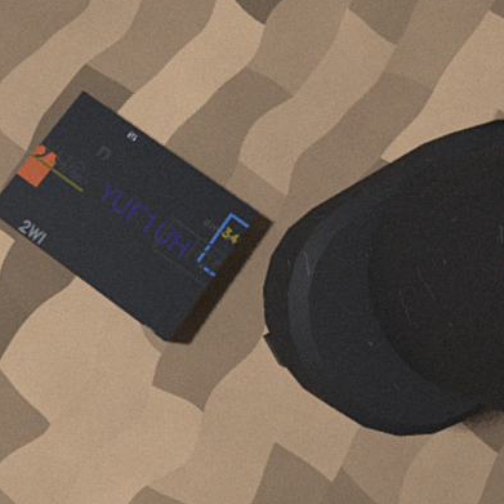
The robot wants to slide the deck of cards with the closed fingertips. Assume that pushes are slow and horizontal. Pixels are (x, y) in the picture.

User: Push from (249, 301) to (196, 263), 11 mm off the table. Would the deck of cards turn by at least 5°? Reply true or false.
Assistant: false
